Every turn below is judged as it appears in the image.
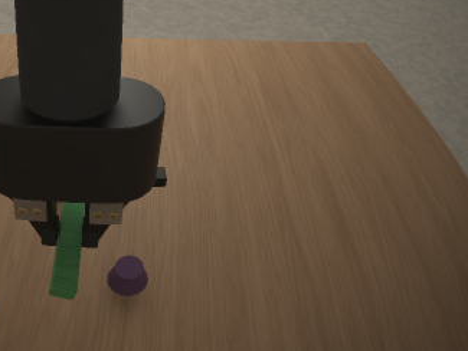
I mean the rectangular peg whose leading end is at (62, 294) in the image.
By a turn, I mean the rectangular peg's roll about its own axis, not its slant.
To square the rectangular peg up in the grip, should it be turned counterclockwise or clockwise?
counterclockwise
